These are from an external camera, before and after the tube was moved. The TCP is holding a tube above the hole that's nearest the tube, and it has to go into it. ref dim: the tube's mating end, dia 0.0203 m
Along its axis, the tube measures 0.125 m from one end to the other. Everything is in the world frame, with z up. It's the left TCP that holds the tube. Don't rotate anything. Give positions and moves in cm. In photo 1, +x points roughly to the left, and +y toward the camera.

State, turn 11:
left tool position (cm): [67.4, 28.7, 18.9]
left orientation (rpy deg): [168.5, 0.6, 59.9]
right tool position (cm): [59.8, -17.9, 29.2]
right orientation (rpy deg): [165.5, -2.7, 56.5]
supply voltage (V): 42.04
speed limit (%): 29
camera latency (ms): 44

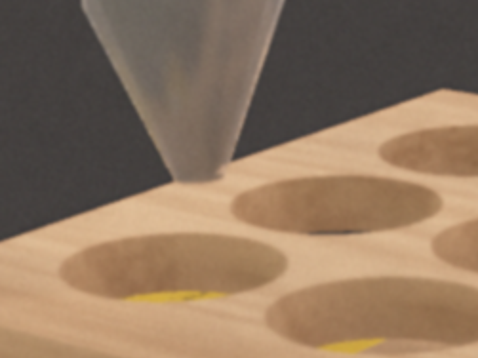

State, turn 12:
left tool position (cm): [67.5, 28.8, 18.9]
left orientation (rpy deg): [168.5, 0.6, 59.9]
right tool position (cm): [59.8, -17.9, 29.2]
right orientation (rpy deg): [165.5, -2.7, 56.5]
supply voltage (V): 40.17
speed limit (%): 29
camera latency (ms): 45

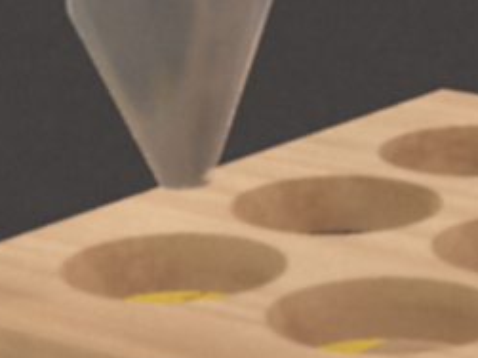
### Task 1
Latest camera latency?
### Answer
45 ms

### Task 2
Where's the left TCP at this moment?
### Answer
[67.5, 28.8, 18.9]

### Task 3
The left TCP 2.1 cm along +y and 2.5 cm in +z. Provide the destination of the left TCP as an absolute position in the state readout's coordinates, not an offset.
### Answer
[67.5, 30.9, 21.4]
